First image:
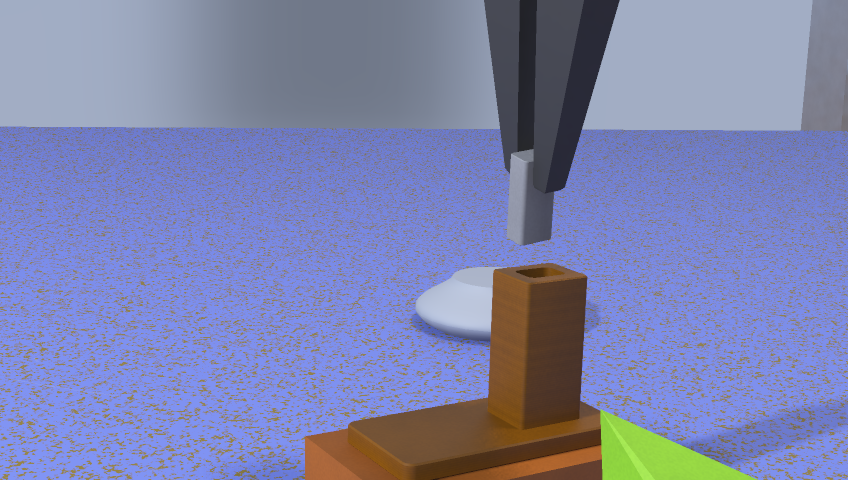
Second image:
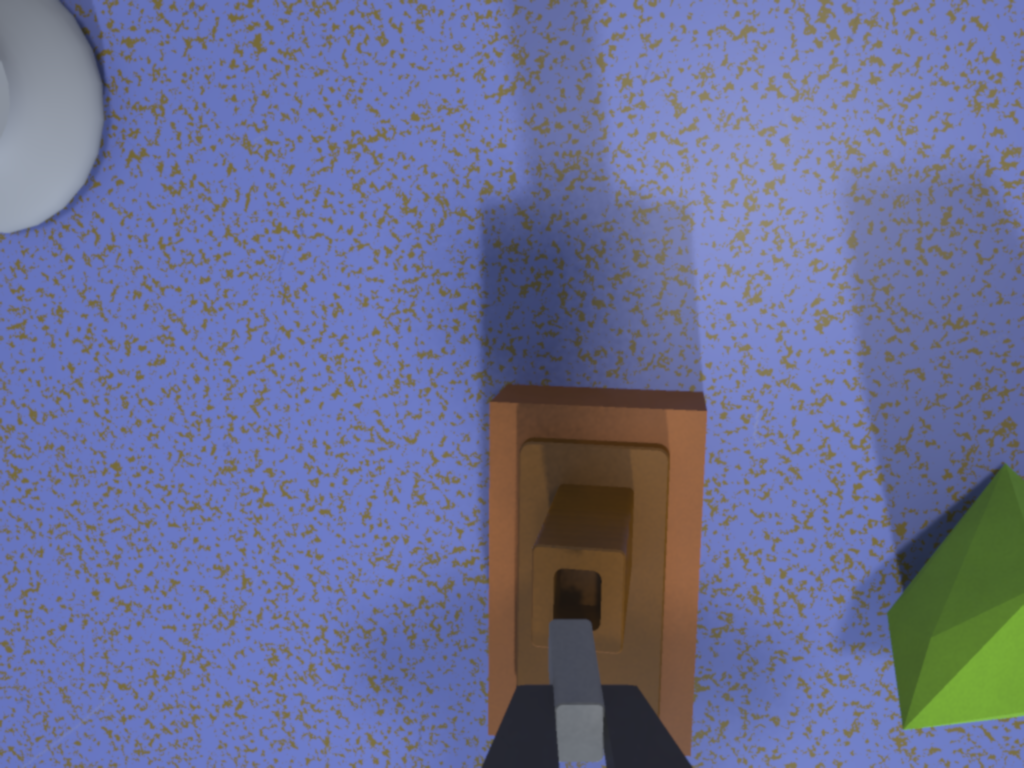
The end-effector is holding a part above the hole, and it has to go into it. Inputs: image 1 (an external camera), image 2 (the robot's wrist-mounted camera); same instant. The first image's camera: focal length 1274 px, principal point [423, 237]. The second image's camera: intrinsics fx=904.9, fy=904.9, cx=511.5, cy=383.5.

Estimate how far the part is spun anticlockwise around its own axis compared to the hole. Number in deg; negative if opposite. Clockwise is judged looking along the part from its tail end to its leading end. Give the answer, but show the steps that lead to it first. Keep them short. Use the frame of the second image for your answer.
Across its leading end, its midline runs from [548, 645] to [590, 645]
Matched to the hole, that would run from [548, 645] to [590, 645]
So it's rolled about 0°
Final answer: 0

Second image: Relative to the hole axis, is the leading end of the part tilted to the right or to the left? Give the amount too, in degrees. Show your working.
Leading end at [569, 645]
20 mm back along its center line: [576, 710]
If it were straight, that would be at [557, 698]
The difference has a component of 22.2 px to the right
At about 5.92 px/mm, that's 22.2 / 5.92 = 3.8 mm
Its tail end leans asin(3.8 / 20) = 11° that way, so its leading end points to the left
Final answer: 11° left

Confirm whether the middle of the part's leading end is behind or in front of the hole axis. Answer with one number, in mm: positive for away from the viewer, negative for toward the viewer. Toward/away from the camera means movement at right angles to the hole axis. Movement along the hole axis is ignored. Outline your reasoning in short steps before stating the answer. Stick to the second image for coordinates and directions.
The second image: leading end at [569, 645], hole at [577, 600]
The first image: leading end at [528, 237], hole at [540, 272]
Let g be the gap along the axis, d the offset away from the second image's camera, and s the offset to the right in the second image
s ≈ 0.7 mm
In the second image it looks 8.6 mm out along the axis: 0.41 g + 0.91 d = 8.6
In the first image it looks 10.0 mm out along the axis: 0.97 g - 0.1 d - 0.22 s = 10.0
Solving: g = 10.9 mm, d = 4.5 mm
Final answer: +4.5

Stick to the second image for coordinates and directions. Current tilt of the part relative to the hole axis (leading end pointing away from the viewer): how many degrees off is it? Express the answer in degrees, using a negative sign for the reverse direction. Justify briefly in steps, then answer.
Leading end at [569, 645]
20 mm back along its center line: [576, 710]
If it were straight, that would be at [557, 698]
The difference has a component of 7.5 px away from the viewer
At about 5.34 px/mm, that's 7.5 / 5.34 = 1.4 mm
Its tail end leans asin(1.4 / 20) = 4° that way, so its leading end points toward the viewer
Final answer: -4
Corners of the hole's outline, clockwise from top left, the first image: [512, 271], [548, 266], [567, 273], [531, 278]
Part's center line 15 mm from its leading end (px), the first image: [531, 190]
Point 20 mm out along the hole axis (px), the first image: [543, 206]
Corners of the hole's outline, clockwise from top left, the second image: [553, 567], [602, 571], [600, 632], [552, 628]
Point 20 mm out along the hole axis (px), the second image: [566, 644]
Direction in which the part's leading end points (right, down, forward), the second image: [0.00, -0.28, 0.96]
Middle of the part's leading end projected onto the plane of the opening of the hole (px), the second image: [575, 621]
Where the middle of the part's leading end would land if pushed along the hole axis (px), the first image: [527, 273]
